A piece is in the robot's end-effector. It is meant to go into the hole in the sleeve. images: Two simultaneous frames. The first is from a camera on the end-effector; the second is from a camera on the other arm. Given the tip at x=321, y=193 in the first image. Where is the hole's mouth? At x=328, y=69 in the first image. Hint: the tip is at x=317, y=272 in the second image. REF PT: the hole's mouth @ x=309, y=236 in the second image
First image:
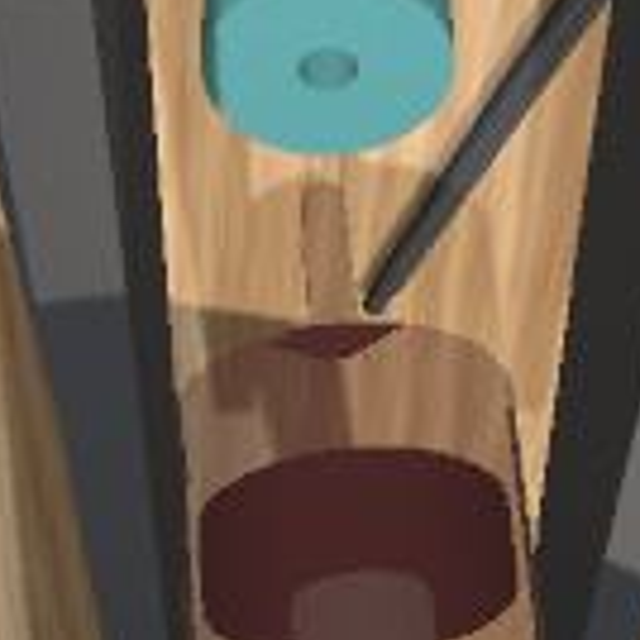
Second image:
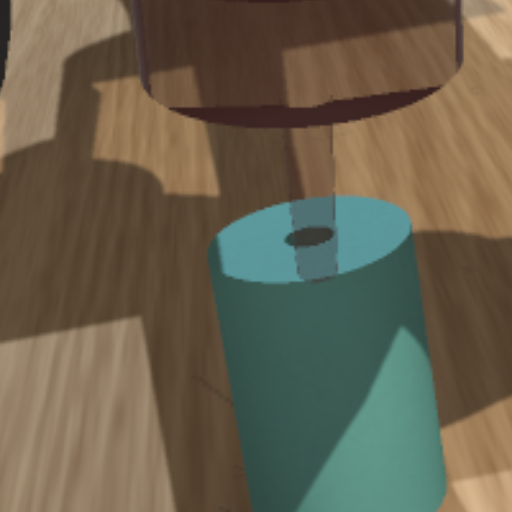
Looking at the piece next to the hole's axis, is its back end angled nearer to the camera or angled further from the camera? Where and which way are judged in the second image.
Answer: Nearer

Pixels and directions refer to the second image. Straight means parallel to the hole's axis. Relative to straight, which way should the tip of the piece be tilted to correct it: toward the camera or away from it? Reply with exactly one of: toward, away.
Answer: toward

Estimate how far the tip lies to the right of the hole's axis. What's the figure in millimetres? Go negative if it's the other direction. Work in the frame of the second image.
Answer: +0.2

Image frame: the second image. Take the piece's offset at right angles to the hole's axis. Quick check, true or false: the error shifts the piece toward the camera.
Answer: True

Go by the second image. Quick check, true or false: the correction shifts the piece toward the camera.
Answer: False

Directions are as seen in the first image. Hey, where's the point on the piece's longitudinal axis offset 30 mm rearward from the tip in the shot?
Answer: x=357, y=570

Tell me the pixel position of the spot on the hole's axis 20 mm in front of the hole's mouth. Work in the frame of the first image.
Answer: x=333, y=304

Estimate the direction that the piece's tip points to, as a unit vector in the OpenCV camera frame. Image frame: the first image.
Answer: [-0.07, -0.92, 0.38]

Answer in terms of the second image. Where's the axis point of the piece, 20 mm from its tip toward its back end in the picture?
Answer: x=300, y=31

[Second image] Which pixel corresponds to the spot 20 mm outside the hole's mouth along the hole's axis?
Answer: x=273, y=9

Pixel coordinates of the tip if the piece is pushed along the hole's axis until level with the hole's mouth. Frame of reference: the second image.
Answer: x=320, y=290

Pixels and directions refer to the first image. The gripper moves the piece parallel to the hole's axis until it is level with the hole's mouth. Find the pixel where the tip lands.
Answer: x=321, y=176
